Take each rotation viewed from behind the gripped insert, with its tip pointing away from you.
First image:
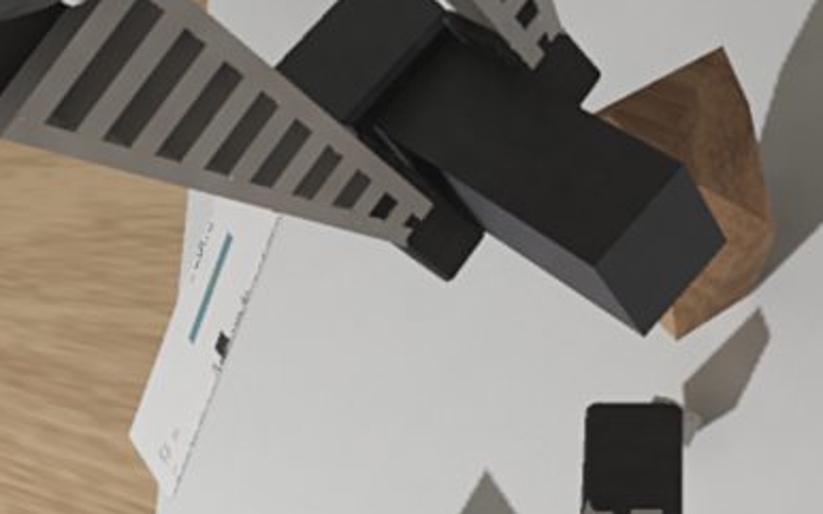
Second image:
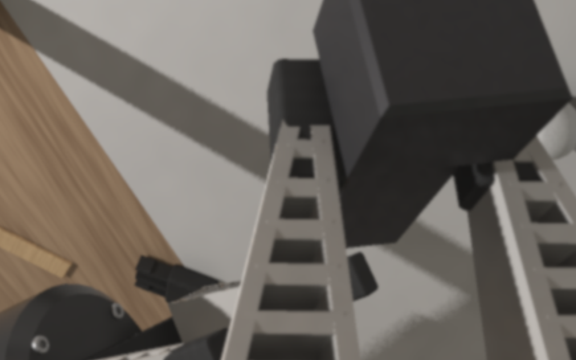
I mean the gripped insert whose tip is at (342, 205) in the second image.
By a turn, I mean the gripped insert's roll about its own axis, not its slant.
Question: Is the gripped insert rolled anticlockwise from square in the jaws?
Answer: Yes
